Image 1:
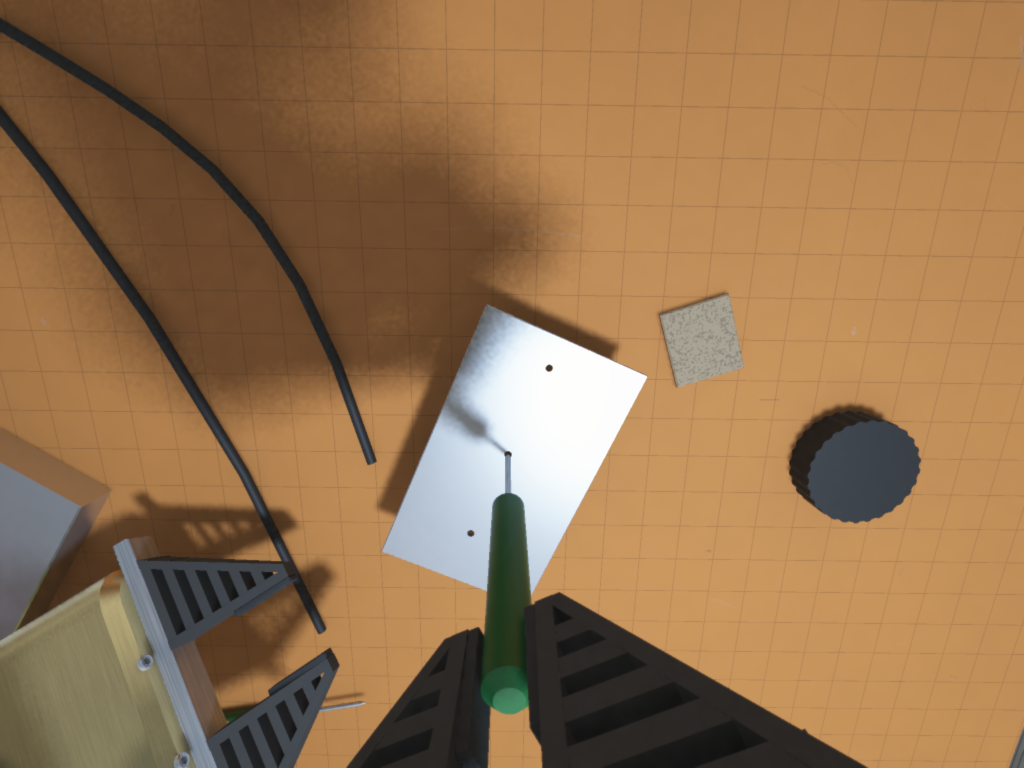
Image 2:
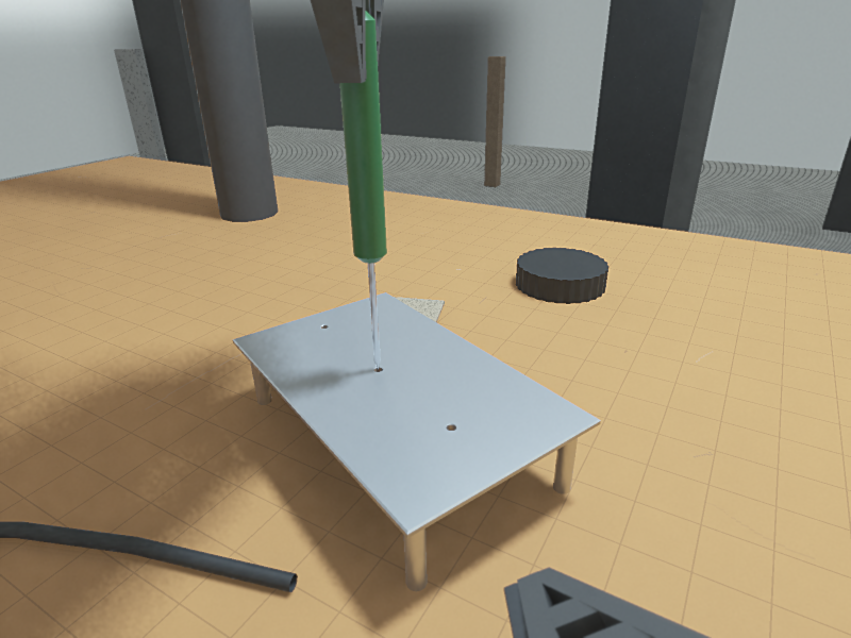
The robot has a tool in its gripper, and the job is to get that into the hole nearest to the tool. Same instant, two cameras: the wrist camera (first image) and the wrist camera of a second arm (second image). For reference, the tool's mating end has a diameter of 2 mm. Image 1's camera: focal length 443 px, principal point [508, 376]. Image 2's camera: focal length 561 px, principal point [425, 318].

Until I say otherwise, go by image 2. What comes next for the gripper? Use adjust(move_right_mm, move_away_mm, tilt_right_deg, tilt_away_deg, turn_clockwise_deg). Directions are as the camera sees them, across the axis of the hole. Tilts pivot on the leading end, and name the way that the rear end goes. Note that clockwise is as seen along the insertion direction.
adjust(0.1, 0.0, 0, 0, 0)
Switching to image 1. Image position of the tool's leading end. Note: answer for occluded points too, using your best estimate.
[507, 454]
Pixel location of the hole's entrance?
[508, 454]
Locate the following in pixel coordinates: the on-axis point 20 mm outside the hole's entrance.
[508, 479]
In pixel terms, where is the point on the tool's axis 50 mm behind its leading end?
[508, 532]
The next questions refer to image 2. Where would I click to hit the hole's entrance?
[378, 369]
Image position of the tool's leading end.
[377, 369]
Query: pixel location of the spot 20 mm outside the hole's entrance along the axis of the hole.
[374, 310]
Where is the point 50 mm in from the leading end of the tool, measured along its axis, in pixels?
[367, 208]
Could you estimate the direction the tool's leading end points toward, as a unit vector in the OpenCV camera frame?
[0.02, 0.89, 0.45]
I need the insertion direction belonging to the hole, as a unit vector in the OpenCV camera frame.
[0.02, 0.89, 0.46]
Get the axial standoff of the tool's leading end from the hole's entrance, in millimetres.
0 mm
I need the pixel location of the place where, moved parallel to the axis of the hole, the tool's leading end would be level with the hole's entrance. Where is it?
[378, 369]
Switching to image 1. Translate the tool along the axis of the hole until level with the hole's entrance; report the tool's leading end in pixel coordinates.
[507, 454]
